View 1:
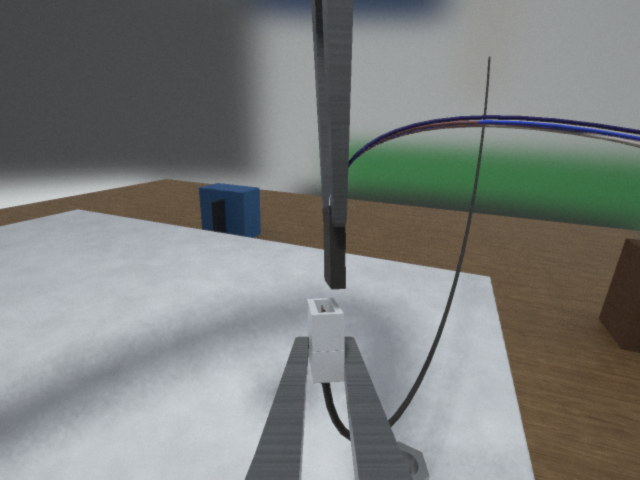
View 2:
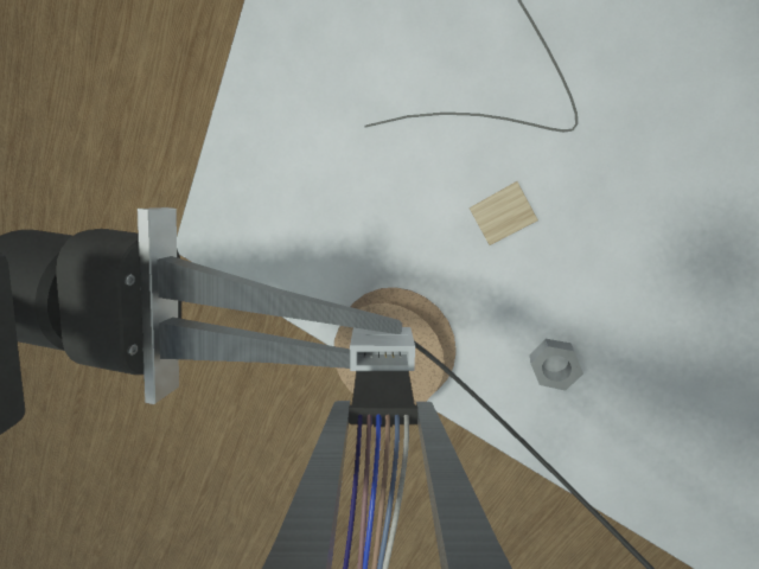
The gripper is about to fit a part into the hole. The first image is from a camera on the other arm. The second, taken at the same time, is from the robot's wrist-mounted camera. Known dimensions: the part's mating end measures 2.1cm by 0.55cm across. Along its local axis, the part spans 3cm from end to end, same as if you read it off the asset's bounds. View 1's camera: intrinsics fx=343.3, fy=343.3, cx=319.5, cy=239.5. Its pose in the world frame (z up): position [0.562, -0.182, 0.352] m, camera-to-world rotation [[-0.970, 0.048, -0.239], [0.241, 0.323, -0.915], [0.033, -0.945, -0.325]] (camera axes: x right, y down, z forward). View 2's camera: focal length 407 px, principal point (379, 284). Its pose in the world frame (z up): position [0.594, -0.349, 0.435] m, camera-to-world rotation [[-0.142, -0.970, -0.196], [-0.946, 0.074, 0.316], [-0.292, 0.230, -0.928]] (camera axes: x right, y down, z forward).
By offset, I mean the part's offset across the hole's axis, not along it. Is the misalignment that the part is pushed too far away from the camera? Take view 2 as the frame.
Yes
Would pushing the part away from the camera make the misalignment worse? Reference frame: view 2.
Yes
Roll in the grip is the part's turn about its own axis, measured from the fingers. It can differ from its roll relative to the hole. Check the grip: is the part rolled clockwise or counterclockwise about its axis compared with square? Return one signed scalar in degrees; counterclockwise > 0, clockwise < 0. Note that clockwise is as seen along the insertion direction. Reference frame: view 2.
0
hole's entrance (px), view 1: (323, 305)
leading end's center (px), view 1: (334, 284)
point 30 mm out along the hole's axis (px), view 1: (322, 227)
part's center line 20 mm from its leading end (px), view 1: (333, 232)
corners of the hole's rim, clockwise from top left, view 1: (313, 300), (328, 299), (335, 312), (318, 312)
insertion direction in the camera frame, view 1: [0.02, 1.00, 0.04]
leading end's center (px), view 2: (382, 376)
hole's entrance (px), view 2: (382, 358)
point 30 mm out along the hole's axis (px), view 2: (383, 393)
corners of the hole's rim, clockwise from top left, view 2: (356, 351), (408, 351), (408, 365), (356, 365)
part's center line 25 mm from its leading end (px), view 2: (383, 409)
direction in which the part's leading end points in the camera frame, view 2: [0.00, -0.22, 0.98]
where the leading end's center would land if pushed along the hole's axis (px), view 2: (382, 368)
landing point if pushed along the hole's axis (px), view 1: (334, 305)
